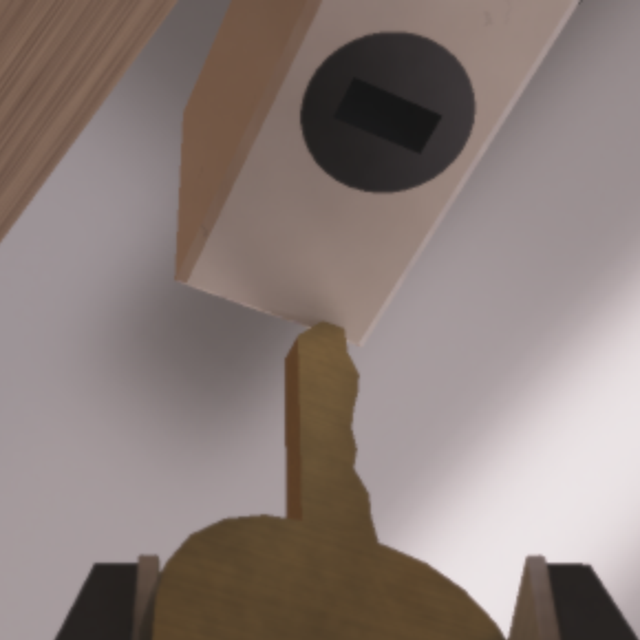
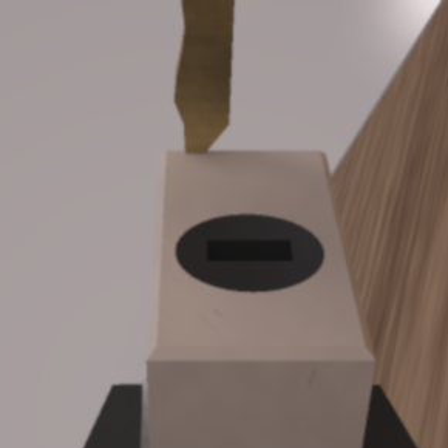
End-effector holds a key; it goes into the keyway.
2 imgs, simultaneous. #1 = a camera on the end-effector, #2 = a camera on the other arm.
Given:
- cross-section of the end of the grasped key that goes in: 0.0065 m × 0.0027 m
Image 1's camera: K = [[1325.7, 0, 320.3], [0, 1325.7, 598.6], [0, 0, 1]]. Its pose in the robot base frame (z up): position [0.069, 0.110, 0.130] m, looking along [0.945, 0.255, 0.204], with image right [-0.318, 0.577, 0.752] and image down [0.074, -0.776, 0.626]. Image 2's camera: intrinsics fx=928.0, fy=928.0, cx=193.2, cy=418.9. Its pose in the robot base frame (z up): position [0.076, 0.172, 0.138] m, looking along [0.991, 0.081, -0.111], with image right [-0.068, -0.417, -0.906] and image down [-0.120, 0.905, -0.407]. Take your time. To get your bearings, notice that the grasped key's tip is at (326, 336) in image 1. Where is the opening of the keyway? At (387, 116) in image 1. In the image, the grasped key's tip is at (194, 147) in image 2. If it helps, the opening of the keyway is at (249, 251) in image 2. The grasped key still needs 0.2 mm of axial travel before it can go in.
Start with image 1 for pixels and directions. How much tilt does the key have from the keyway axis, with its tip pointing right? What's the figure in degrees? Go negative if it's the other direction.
1
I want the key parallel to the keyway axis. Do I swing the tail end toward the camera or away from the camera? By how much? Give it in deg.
0°
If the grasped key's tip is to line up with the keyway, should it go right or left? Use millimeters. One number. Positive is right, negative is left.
6.2
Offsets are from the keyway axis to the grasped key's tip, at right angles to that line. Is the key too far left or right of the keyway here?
left
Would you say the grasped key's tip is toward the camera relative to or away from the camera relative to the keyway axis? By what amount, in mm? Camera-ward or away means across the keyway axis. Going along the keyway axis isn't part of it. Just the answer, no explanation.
Away, 19.0 mm
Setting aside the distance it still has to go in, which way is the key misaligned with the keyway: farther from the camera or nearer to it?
Farther
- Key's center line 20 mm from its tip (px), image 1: (334, 511)
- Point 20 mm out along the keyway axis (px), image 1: (411, 289)
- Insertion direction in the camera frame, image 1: [-0.04, -0.77, 0.64]
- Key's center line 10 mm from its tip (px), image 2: (196, 45)
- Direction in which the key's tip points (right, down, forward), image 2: [-0.02, 0.75, 0.66]
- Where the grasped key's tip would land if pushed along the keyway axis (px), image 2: (194, 149)
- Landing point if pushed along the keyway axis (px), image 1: (326, 335)
